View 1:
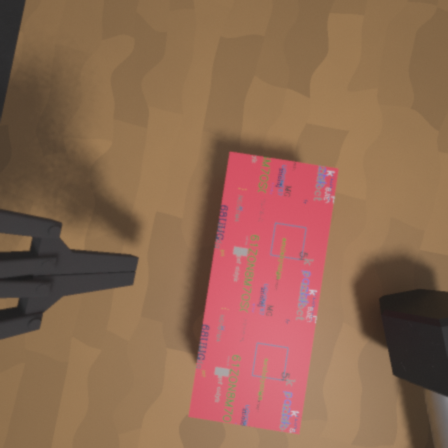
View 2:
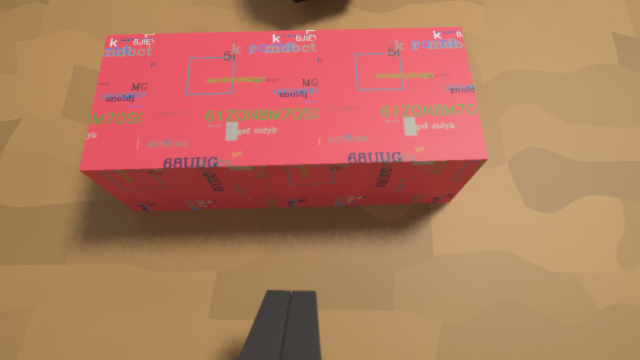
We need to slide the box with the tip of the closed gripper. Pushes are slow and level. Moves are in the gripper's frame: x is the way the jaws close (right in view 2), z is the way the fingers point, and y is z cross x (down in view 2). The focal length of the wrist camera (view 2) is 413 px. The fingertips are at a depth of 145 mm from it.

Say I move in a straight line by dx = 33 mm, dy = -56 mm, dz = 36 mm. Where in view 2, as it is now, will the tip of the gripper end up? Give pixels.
[378, 135]

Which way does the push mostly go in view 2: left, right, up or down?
up

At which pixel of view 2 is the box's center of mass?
[289, 124]

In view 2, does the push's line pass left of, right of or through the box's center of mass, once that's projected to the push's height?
Right of it

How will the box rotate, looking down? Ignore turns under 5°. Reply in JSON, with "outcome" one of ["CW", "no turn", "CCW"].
{"outcome": "CCW"}

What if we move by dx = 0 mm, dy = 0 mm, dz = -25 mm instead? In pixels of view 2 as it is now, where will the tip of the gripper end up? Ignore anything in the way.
[284, 343]

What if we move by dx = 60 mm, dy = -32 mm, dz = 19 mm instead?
[453, 203]
